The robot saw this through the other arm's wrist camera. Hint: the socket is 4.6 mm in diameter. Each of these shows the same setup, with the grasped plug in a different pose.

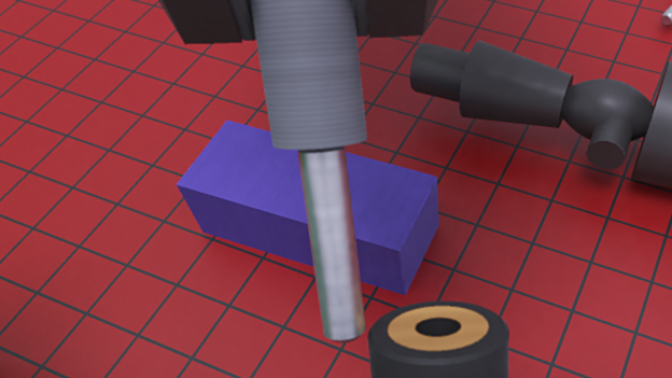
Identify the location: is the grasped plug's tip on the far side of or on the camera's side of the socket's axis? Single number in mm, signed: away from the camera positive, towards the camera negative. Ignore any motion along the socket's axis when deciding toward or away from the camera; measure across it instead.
-0.9
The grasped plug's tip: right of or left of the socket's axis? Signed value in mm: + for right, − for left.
-8.9
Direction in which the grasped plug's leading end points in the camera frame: [0.05, 0.92, 0.38]

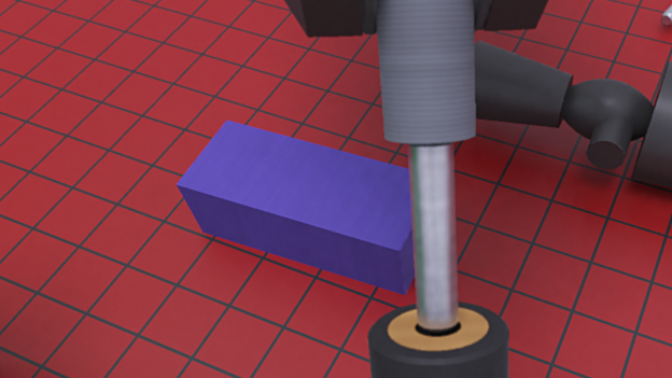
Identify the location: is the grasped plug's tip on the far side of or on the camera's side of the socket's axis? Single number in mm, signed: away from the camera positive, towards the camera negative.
0.0
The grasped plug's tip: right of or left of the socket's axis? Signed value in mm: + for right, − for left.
0.0
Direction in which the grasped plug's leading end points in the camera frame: [0.03, 0.92, 0.40]

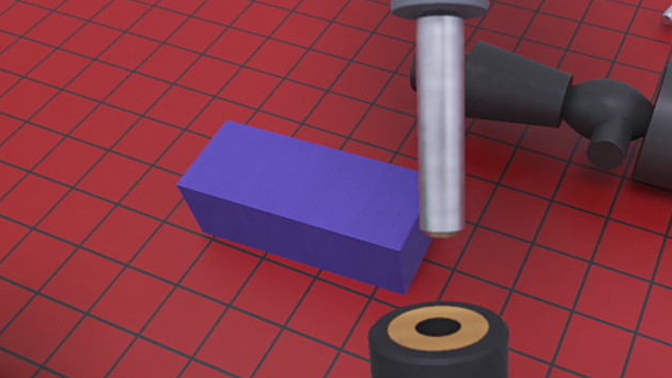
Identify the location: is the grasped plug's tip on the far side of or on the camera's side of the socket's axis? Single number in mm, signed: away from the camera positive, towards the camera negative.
-2.1
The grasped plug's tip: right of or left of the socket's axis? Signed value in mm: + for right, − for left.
0.7
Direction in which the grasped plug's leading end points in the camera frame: [0.01, 0.97, 0.25]

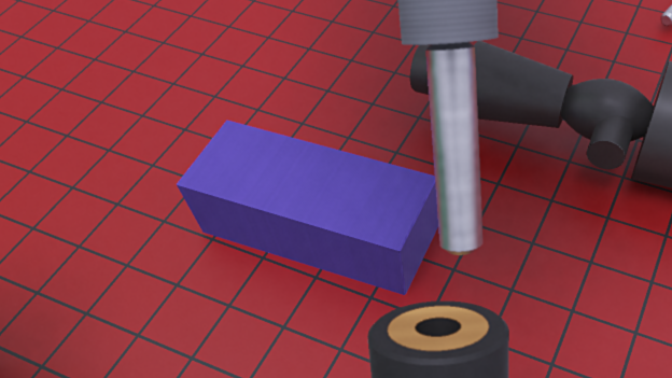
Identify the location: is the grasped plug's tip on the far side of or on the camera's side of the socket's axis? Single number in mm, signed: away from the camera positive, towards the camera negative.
0.5
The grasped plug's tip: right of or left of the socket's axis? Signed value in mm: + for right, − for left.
2.5
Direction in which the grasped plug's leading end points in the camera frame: [0.06, 0.90, 0.43]

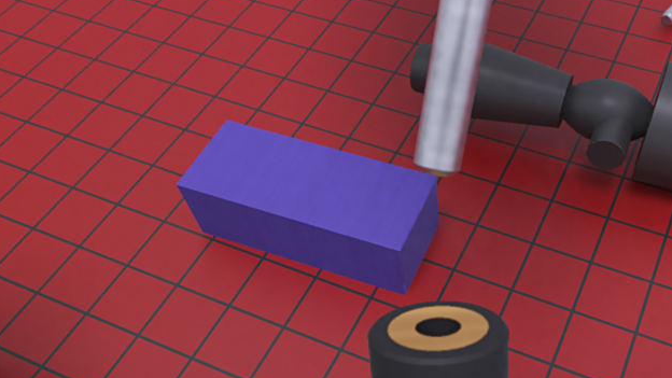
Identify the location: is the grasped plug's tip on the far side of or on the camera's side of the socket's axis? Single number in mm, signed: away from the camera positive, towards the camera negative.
-2.4
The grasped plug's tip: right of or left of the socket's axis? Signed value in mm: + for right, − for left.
0.3
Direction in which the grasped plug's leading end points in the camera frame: [-0.18, 0.93, 0.33]
